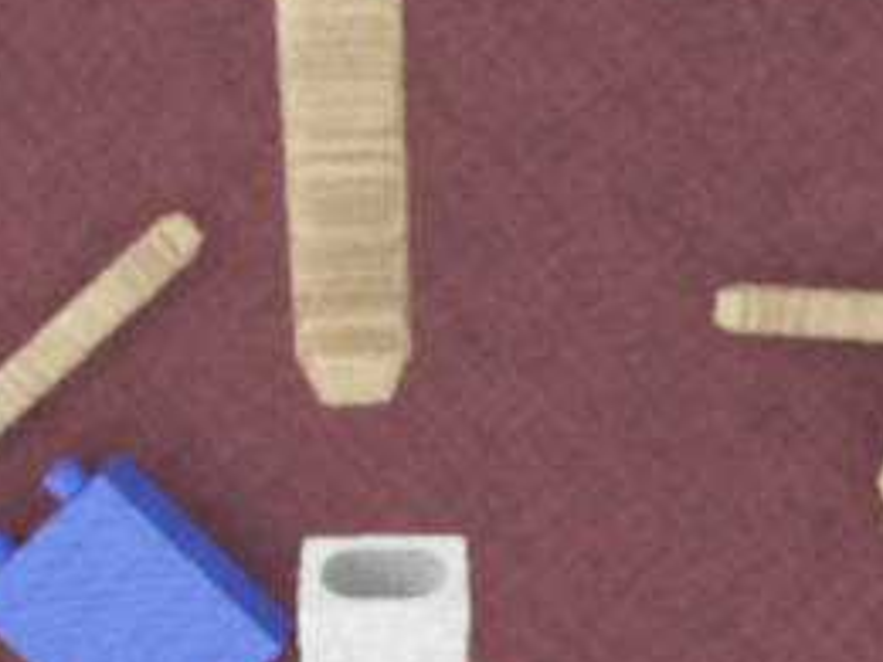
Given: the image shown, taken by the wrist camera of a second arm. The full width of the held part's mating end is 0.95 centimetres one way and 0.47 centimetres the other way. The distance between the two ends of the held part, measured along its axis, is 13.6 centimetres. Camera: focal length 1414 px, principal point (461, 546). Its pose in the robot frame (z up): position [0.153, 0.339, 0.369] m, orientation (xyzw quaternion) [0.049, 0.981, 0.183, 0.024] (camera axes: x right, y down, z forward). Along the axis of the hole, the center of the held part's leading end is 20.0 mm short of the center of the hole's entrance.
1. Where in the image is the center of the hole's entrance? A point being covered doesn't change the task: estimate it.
(383, 572)
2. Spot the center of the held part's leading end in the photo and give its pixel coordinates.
(355, 399)
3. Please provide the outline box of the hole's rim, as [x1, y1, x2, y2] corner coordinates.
[319, 547, 448, 599]
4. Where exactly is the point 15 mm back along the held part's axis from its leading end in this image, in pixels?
(347, 218)
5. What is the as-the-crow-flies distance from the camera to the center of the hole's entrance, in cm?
13.3 cm
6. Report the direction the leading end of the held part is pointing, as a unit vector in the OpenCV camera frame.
[0.02, 0.94, 0.35]
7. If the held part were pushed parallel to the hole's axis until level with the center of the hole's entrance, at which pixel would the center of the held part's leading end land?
(363, 580)
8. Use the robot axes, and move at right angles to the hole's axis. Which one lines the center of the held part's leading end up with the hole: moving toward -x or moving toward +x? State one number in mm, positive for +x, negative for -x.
-1.9
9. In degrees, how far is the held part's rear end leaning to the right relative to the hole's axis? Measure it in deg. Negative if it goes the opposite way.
0
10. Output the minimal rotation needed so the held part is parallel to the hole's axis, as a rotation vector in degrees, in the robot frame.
[-18, 2, -2]
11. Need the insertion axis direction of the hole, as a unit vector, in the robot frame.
[0.12, 0.94, -0.31]
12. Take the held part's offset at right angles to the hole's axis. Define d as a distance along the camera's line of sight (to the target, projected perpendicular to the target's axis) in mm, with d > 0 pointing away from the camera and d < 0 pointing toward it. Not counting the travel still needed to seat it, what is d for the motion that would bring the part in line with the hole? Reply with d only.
0.9
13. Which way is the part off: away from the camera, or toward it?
toward
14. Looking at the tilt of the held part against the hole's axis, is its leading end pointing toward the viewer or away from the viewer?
toward
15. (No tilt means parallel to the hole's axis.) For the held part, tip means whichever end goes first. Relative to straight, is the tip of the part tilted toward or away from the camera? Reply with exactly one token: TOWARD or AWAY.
TOWARD
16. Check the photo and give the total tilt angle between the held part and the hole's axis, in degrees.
19 degrees
